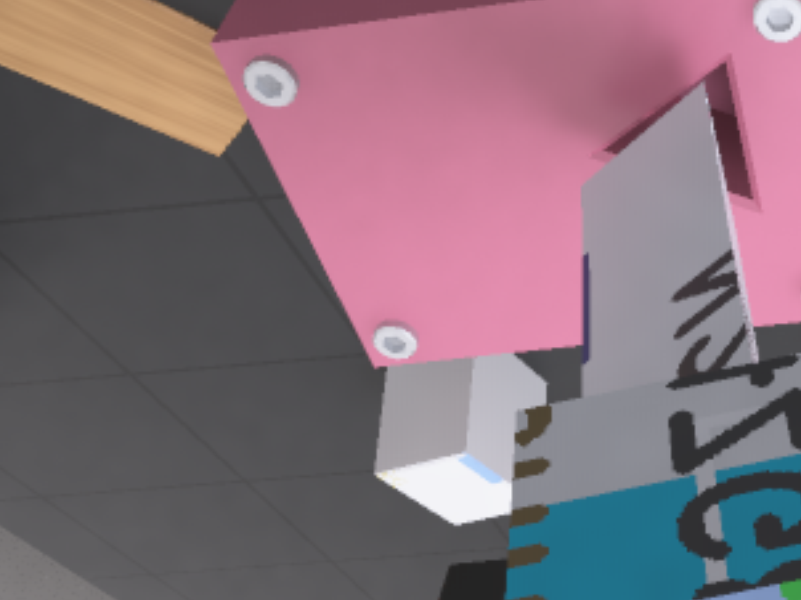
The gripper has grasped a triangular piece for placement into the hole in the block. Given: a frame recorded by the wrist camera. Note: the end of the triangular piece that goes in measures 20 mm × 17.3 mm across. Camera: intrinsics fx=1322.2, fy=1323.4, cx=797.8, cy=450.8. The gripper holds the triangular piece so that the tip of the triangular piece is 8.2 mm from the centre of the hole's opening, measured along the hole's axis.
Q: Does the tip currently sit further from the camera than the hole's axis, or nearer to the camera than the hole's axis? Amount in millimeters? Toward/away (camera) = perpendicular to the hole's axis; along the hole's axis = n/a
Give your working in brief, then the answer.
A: Tip at [673, 166], hole at [693, 143]
Gap along the axis ≈ 8.2 mm
Pushed straight in, it lands at [678, 129]
Its miss has a component of 12.4 px nearer to the camera
Scale that way ≈ 6.74 px/mm
Offset = 12.4 / 6.74 = 1.8 mm
=> 1.8 mm nearer
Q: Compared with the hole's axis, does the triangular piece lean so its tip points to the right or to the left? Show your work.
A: Tip at [673, 166]
50 mm back along its center line: [703, 420]
If it were straight, that would be at [640, 467]
The difference has a component of 57.6 px to the right
At about 10.6 px/mm, that's 57.6 / 10.6 = 5.4 mm
Its tail end leans asin(5.4 / 50) = 6° that way, so its tip points to the left
=> left
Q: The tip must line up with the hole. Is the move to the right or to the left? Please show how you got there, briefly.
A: Tip at [673, 166], hole at [693, 143]
Gap along the axis ≈ 8.2 mm
Pushed straight in, it lands at [678, 129]
Its miss has a component of 16.9 px to the left
Scale that way ≈ 7.92 px/mm
Offset = 16.9 / 7.92 = 2.1 mm
=> right
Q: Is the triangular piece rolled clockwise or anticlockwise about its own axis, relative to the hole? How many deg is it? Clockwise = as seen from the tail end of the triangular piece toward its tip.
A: 0 degrees
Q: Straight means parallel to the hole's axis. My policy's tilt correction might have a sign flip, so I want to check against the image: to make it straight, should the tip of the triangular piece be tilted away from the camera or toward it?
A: The tip should be tilted toward the camera.
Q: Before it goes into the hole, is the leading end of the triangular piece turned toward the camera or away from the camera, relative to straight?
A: away
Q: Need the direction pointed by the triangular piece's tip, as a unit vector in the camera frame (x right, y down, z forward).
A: [-0.13, -0.64, 0.76]
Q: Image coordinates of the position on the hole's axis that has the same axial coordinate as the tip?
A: [689, 181]
